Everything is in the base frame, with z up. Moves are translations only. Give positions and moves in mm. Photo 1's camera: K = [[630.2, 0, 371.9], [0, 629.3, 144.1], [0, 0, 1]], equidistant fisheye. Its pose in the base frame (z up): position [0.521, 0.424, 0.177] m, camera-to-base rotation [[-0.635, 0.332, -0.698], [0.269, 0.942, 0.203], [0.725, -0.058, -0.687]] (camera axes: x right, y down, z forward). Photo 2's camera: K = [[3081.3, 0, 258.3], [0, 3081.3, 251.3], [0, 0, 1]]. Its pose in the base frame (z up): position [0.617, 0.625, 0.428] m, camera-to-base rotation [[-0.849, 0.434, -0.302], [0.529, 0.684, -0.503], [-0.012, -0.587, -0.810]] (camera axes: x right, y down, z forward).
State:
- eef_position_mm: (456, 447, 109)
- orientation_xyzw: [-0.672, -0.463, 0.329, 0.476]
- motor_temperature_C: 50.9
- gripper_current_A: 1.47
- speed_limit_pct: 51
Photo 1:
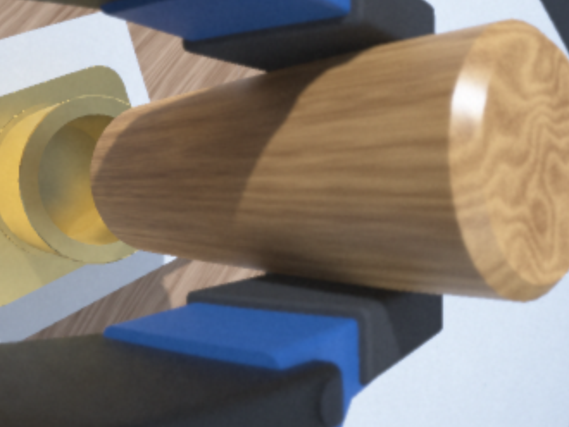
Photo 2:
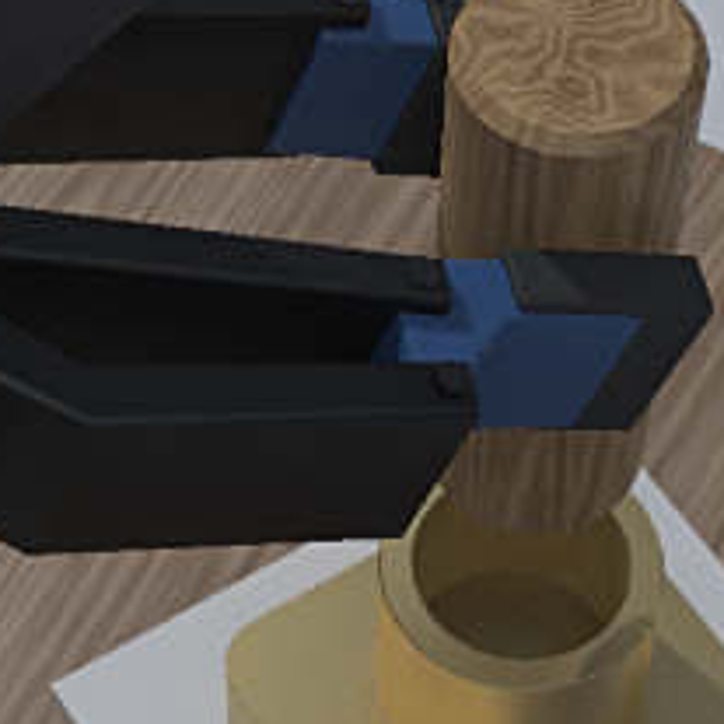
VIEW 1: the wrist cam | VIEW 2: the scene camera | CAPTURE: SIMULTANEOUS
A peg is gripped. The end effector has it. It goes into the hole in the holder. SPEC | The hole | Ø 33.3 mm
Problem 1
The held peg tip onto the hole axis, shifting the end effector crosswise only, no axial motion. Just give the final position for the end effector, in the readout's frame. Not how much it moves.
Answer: (456, 447, 109)
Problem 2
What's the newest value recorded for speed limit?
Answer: 51%
